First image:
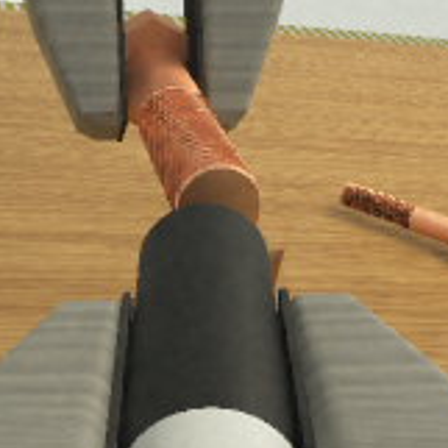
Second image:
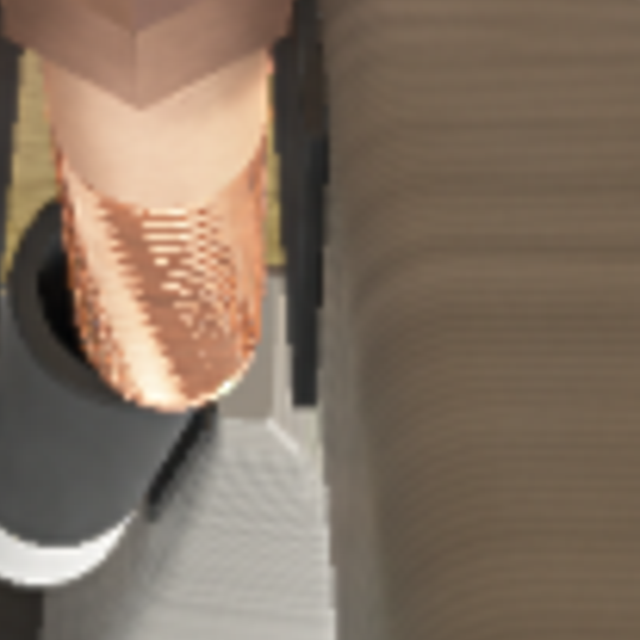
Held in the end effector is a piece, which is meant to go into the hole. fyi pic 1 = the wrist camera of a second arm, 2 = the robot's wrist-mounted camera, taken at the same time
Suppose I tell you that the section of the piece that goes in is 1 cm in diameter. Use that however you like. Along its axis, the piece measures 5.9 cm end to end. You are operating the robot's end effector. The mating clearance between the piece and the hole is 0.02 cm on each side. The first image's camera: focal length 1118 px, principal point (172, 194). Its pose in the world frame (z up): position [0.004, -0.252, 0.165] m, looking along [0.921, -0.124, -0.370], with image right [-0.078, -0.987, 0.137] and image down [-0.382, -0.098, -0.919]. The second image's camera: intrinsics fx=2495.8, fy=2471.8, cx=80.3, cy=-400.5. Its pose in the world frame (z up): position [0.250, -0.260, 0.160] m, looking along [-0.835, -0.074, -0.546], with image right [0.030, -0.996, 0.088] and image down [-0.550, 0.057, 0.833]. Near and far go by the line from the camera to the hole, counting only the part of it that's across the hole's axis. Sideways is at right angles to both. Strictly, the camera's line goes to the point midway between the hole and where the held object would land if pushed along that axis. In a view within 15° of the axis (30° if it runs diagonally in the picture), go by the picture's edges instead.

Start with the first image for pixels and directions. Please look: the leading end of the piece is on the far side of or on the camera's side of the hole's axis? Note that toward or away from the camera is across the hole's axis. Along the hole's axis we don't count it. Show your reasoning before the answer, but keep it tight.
The first image: leading end at (219, 207), hole at (203, 261)
The second image: leading end at (170, 321), hole at (127, 286)
Let g be the gap along the axis, d the offset away from the first image's camera, and s the offset to the right in the first image
s ≈ 1.9 mm
In the first image it looks 5.8 mm out along the axis: 0.44 g - 0.9 d + 0.02 s = 5.8
In the second image it looks -0.7 mm out along the axis: 0.32 g + 0.9 d + 0.29 s = -0.7
Solving: g = 5.9 mm, d = -3.5 mm
Answer: camera's side
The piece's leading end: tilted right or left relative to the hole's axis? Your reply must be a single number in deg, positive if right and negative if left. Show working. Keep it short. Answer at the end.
Leading end at (219, 207)
50 mm back along its center line: (153, 79)
If it were straight, that would be at (210, 73)
The difference has a component of 56.8 px left
At about 6.7 px/mm, that's 56.8 / 6.7 = 8.5 mm
Its rear end leans asin(8.5 / 50) = 10° that way, so its leading end points right
Answer: 10
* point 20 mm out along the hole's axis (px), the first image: (201, 187)
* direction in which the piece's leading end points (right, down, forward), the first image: [0.16, 0.37, -0.92]
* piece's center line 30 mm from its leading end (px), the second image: (158, 108)
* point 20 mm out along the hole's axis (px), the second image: (181, 167)
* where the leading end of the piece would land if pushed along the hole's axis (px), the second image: (155, 352)
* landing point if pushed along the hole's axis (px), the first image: (220, 230)
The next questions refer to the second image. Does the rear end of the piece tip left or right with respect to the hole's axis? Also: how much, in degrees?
left, 9 deg
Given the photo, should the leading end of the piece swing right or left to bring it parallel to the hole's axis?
left
